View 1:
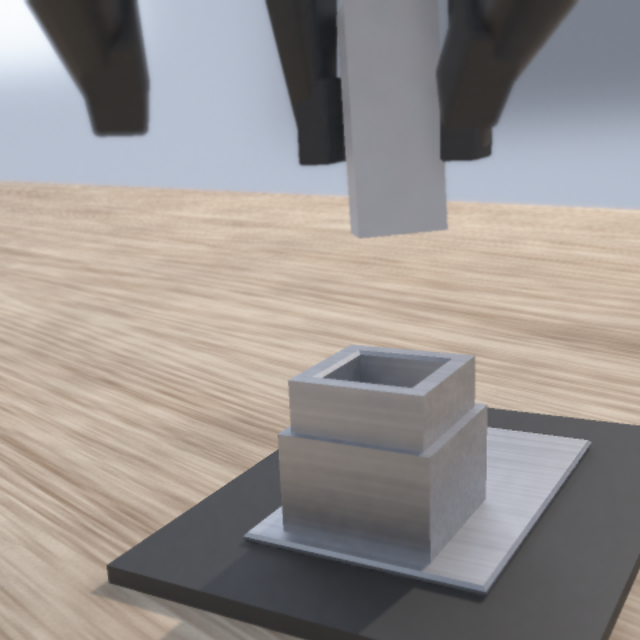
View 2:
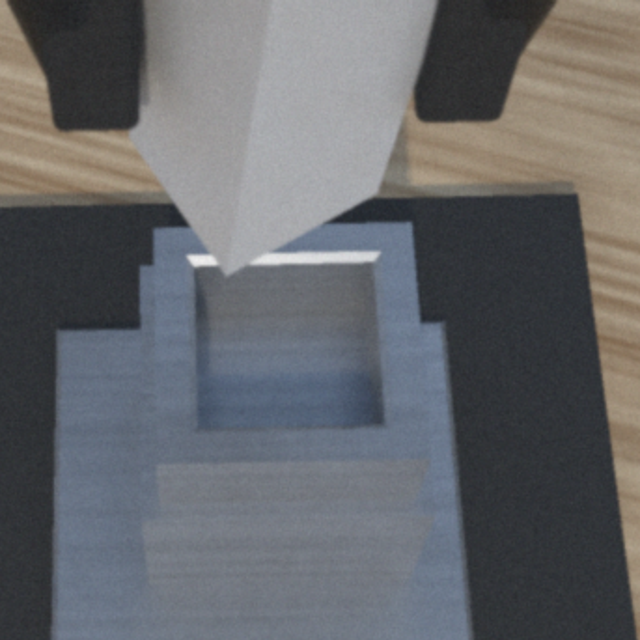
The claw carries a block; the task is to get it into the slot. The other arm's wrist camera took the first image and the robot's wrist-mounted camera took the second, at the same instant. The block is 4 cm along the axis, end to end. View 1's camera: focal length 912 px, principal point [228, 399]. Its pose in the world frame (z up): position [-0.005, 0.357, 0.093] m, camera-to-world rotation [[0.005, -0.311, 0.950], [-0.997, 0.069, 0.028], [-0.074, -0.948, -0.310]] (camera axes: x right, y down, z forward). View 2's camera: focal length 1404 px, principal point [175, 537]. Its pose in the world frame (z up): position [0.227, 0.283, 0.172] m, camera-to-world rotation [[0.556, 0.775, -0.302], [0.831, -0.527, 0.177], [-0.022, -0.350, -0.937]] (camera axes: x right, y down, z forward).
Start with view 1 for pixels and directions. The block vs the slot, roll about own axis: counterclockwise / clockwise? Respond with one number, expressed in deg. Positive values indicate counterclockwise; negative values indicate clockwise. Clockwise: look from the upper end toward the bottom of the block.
32
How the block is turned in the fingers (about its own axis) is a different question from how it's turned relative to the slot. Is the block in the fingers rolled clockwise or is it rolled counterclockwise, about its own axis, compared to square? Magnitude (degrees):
counterclockwise, 31°
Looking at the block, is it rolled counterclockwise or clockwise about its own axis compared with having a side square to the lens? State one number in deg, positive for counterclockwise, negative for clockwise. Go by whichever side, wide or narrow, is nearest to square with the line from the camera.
8
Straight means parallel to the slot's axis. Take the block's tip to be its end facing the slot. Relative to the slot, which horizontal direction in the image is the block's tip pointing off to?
Right
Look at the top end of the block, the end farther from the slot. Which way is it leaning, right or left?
Left
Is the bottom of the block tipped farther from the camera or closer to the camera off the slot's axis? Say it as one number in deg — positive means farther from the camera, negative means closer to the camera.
-4
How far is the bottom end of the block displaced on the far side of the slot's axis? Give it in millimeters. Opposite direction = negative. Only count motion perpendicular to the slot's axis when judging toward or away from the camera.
-4.0
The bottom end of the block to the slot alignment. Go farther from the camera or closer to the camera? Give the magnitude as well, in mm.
farther, 4.0 mm
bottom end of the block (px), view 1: [397, 231]
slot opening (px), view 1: [383, 367]
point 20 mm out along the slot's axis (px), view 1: [381, 269]
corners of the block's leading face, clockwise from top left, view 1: [350, 233], [432, 225], [447, 230], [359, 238]
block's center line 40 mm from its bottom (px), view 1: [384, 4]
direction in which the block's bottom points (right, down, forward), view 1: [0.10, 0.97, 0.23]
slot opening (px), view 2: [287, 339]
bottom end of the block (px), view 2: [252, 165]
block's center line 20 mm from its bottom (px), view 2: [278, 18]
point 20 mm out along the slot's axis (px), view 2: [299, 235]
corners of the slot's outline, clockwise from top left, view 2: [194, 261], [374, 257], [386, 421], [197, 425]
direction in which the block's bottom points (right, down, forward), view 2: [-0.04, 0.30, 0.95]
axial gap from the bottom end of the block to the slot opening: 27.7 mm
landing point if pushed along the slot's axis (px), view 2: [245, 321]
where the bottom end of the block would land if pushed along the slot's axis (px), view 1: [399, 372]
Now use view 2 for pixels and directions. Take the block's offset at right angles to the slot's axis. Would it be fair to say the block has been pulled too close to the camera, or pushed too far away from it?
pushed
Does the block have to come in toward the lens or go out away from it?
in
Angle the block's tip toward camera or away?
toward
